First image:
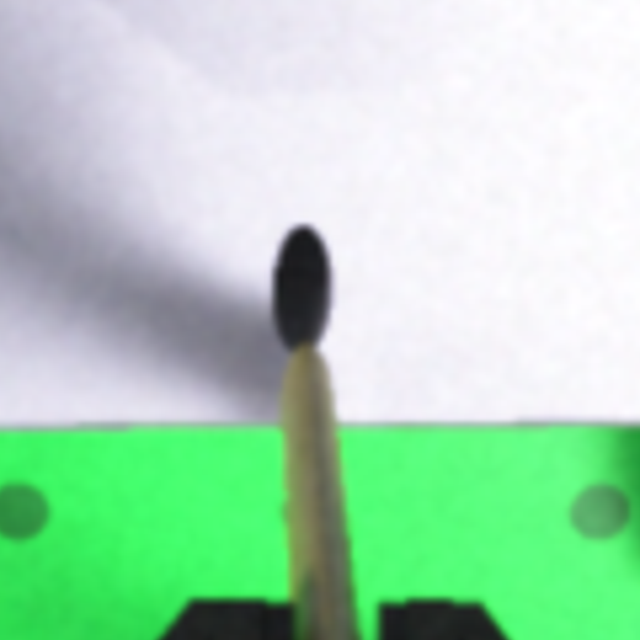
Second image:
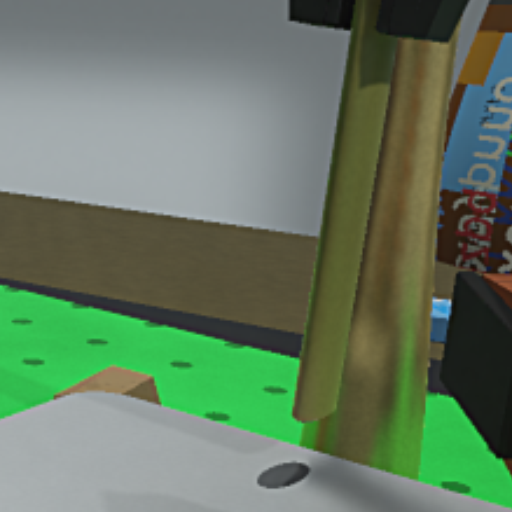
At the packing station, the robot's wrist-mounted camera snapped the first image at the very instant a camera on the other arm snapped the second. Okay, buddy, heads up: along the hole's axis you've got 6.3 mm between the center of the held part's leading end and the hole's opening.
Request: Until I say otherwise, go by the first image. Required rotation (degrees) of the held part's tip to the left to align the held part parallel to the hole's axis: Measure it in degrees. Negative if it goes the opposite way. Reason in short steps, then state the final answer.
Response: Tip at [307, 405]
30 mm back along its center line: [320, 564]
If it were straight, that would be at [334, 563]
The difference has a component of 14.2 px to the left
At about 16.0 px/mm, that's 14.2 / 16.0 = 0.9 mm
Its back end leans asin(0.9 / 30) = 2° that way, so its tip points to the right
Answer: 2

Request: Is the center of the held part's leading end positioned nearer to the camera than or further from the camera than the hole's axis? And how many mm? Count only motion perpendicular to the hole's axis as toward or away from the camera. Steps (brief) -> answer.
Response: The first image: tip at [307, 405], hole at [302, 290]
The second image: tip at [313, 413], hole at [283, 474]
Let g be the gap along the axis, d the offset away from the first image's camera, and s the offset to the right in the first image
s ≈ -1.1 mm
In the first image it looks 8.4 mm out along the axis: 0.29 g + 0.96 d + 0.01 s = 8.4
In the second image it looks 8.2 mm out along the axis: 0.93 g + 0.36 d + 0.09 s = 8.2
Solving: g = 6.3 mm, d = 6.9 mm
Answer: further, 6.9 mm
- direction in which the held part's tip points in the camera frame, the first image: [-0.05, -0.32, 0.95]
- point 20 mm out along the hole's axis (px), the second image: [303, 319]
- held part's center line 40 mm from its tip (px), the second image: [365, 91]
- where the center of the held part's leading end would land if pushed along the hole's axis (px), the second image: [307, 459]
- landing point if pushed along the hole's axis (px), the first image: [303, 378]

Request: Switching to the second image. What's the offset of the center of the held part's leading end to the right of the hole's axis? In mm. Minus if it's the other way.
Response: 2.7
